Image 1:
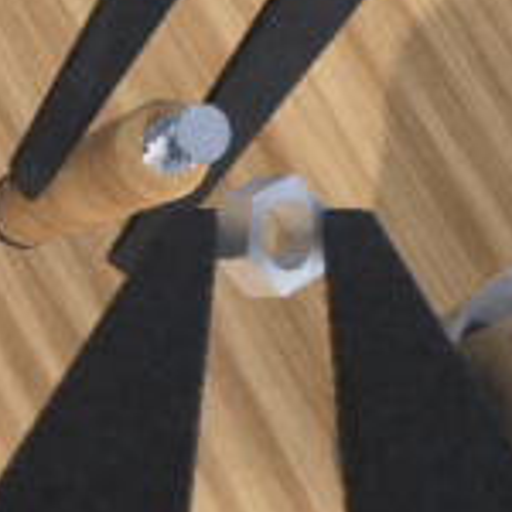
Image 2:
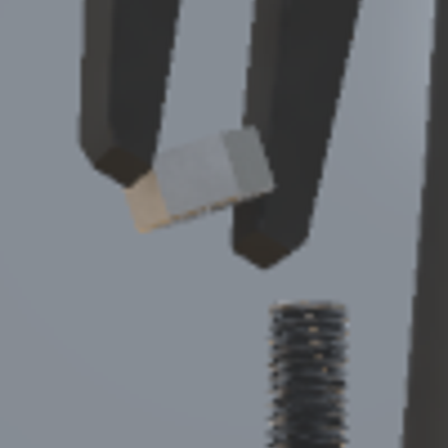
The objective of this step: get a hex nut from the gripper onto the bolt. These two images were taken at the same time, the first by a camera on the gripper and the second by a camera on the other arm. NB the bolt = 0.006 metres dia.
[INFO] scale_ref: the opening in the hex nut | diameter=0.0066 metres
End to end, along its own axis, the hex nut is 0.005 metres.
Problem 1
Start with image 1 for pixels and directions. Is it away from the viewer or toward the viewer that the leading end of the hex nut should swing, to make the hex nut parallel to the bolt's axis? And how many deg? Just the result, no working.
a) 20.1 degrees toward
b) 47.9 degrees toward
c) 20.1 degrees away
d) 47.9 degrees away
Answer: c
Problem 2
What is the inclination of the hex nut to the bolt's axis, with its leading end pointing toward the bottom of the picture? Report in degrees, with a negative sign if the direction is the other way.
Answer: -9.1
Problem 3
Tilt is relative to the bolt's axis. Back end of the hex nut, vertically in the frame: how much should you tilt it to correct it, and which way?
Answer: 9.1°, up
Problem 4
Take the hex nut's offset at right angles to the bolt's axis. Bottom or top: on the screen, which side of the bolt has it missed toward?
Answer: bottom
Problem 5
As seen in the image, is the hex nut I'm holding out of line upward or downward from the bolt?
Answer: downward
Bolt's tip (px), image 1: [203, 132]
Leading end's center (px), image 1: [251, 235]
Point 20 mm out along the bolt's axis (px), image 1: [275, 102]
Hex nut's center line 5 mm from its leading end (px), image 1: [288, 234]
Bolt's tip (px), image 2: [308, 306]
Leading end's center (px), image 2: [207, 212]
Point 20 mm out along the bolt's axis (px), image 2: [311, 40]
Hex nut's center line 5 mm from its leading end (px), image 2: [186, 150]
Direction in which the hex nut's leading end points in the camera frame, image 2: [0.31, 0.95, -0.07]
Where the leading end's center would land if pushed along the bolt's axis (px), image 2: [204, 323]
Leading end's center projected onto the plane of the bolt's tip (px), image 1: [221, 242]
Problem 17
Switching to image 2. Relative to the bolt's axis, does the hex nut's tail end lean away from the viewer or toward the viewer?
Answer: Toward
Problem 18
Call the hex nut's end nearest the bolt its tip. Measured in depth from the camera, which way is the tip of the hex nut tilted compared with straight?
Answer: Away from the camera
